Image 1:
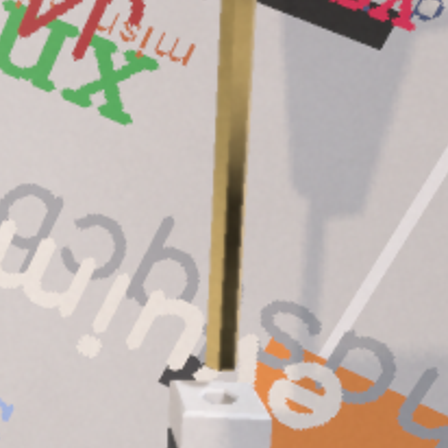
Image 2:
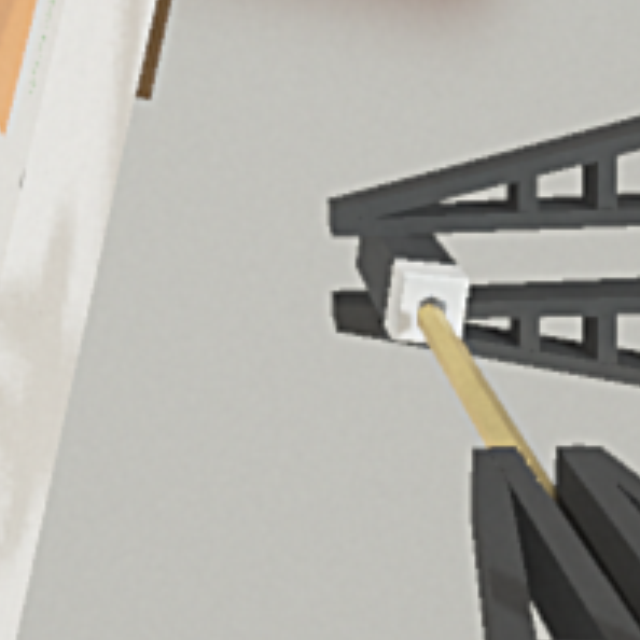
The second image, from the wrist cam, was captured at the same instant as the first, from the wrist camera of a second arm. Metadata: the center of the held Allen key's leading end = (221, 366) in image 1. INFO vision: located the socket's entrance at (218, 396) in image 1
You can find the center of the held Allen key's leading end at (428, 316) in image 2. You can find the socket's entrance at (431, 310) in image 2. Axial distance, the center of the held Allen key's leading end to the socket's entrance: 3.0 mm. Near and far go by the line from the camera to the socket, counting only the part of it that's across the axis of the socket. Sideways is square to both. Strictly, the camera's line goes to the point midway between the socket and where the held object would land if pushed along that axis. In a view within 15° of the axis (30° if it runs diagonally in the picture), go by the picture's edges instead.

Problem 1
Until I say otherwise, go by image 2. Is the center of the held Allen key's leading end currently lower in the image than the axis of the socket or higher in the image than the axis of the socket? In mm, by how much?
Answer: higher, 0.5 mm
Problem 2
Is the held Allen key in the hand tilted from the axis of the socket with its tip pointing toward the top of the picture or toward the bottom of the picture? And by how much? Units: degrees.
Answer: up, 0.9°
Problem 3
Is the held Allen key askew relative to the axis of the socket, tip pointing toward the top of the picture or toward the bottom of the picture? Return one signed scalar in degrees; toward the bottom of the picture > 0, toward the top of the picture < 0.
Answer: -0.9
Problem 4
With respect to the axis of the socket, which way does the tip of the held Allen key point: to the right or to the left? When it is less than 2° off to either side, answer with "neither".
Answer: neither
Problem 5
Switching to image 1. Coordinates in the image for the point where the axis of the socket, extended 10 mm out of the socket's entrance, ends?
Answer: (223, 308)
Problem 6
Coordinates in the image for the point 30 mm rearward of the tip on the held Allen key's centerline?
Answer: (234, 85)
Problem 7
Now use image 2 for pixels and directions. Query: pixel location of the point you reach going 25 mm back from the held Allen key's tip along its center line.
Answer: (490, 418)
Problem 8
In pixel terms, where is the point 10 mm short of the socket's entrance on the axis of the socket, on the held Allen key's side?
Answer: (452, 344)
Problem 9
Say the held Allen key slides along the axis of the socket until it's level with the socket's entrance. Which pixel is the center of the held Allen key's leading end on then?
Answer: (423, 307)
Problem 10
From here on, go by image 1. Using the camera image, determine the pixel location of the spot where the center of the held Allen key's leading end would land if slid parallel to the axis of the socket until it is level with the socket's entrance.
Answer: (219, 392)
